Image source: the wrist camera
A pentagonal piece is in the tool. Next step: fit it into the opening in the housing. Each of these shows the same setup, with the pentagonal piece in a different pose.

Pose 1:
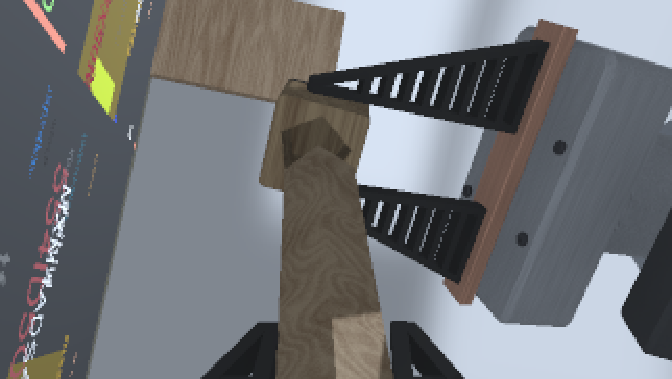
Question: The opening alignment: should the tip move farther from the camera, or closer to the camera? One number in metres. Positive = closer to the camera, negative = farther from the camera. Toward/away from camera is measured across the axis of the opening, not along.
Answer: 0.0004
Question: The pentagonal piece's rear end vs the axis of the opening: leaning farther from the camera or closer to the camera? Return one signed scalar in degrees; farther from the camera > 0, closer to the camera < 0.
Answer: 6
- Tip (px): x=319, y=178

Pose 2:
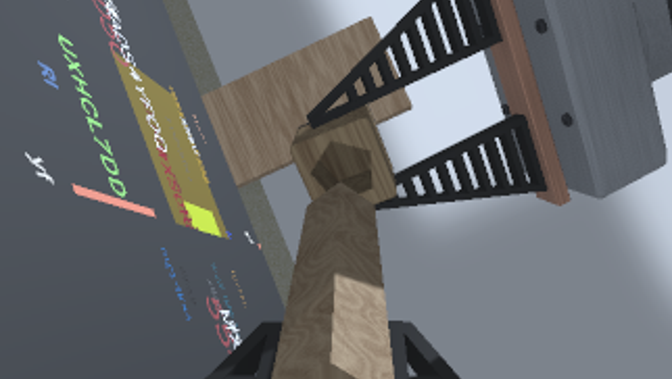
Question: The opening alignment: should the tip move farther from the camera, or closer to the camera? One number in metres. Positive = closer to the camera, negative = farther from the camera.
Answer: 0.0000
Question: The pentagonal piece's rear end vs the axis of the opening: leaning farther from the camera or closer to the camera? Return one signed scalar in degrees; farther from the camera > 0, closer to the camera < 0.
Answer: -2
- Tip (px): x=340, y=215

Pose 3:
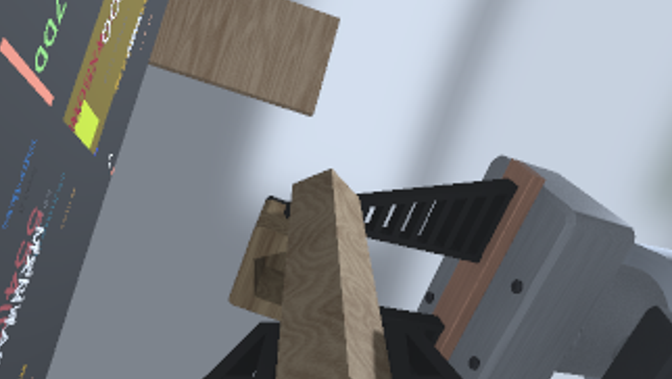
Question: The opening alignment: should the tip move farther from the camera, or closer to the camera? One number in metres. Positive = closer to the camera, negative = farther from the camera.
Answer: -0.0336
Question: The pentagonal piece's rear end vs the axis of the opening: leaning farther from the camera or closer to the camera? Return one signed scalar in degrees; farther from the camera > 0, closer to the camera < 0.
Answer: 1
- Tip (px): x=323, y=201

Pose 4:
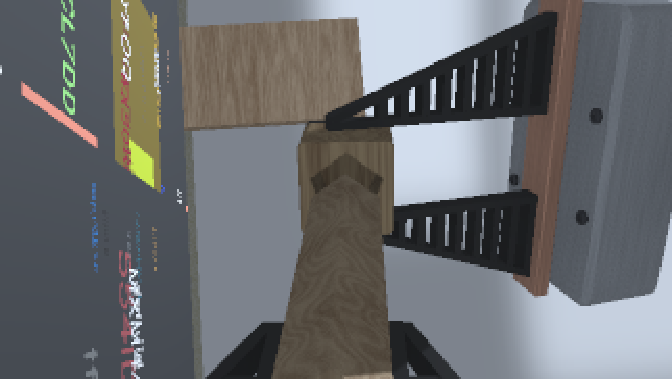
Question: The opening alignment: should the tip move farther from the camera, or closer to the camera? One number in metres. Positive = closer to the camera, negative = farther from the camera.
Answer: 0.0000
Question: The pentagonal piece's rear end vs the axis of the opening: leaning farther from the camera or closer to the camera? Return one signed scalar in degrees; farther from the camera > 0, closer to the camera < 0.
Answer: 0
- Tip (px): x=345, y=207

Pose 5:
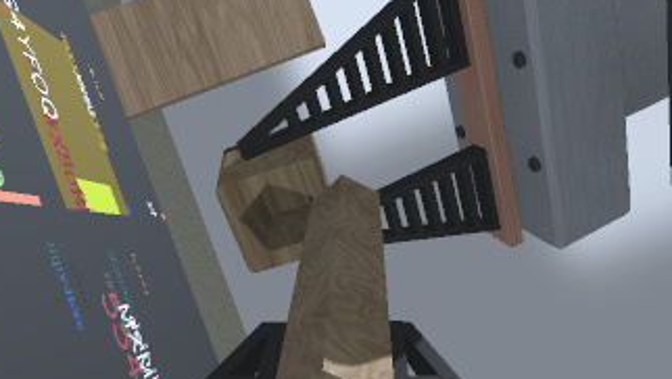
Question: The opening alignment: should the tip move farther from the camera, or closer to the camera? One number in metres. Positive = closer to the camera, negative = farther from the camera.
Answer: -0.0027
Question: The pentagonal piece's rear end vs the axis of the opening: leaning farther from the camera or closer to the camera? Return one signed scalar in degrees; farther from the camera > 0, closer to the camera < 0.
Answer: -7
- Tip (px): x=347, y=207

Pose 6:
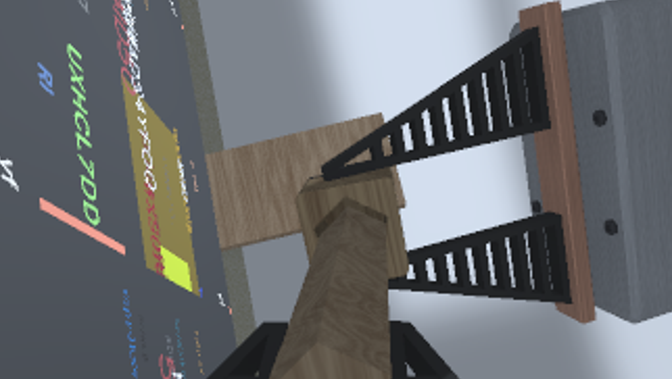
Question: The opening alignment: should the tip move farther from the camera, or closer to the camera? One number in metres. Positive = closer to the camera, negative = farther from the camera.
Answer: 0.0000
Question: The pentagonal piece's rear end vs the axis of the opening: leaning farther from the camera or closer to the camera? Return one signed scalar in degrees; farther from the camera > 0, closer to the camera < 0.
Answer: 0
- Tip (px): x=354, y=239

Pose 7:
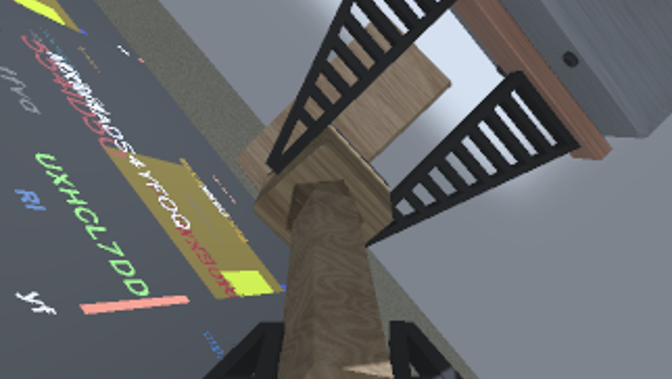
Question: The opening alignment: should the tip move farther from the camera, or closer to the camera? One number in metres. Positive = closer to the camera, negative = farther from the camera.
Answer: 0.0012
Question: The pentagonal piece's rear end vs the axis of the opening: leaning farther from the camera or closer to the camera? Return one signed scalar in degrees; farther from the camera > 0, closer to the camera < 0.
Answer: -4
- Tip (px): x=328, y=220
